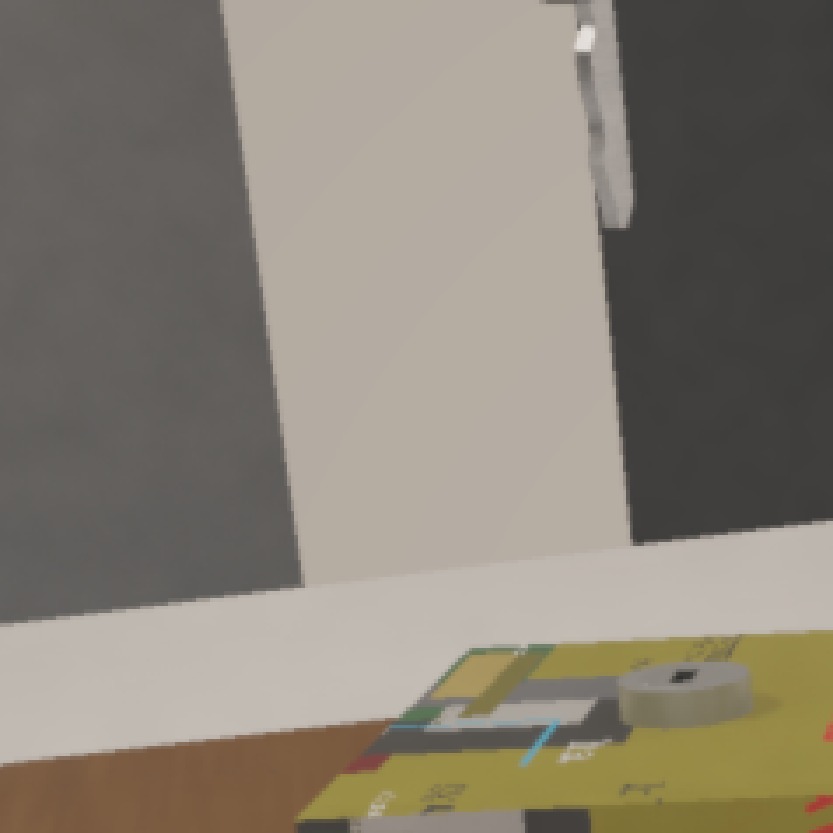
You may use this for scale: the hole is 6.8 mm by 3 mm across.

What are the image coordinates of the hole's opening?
(683, 676)

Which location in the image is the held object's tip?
(615, 227)

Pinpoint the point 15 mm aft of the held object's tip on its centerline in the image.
(601, 102)

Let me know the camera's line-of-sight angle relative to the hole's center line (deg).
77

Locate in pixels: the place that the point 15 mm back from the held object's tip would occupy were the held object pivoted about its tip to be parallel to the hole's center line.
(603, 102)

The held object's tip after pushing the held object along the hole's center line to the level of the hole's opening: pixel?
(661, 680)

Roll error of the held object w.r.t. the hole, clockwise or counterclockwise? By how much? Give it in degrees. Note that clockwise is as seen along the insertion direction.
Hard to tell from this view: probably between 51 deg clockwise and 17 deg clockwise. A closer look or another angle would help.

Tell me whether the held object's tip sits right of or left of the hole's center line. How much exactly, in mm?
2.9 mm left

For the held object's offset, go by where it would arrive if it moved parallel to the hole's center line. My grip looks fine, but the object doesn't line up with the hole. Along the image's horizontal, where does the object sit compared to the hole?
To the left of it.

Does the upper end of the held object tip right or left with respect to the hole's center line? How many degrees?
1 deg left

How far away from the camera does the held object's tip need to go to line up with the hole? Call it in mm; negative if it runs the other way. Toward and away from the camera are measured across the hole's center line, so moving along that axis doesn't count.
1.4
